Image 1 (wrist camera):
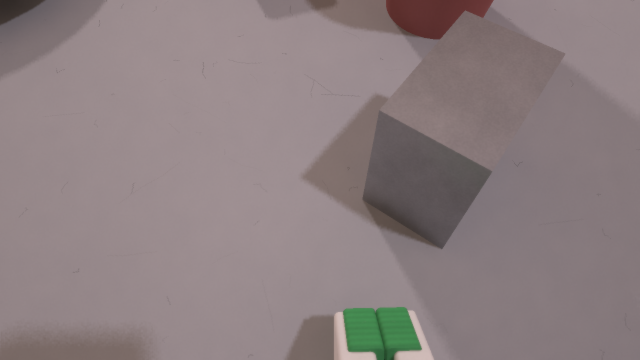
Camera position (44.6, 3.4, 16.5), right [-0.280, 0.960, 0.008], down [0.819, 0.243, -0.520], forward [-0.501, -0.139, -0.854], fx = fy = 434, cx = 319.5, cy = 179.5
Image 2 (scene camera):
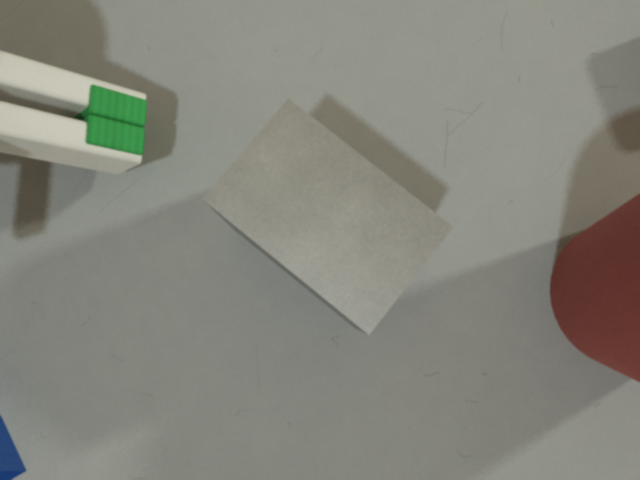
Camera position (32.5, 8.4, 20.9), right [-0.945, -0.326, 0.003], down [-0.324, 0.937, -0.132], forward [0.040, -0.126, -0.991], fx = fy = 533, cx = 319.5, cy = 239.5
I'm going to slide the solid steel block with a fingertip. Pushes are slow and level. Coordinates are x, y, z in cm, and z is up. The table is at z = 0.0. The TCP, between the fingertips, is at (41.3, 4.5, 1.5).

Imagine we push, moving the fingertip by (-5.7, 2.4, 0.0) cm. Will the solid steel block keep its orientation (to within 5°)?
No
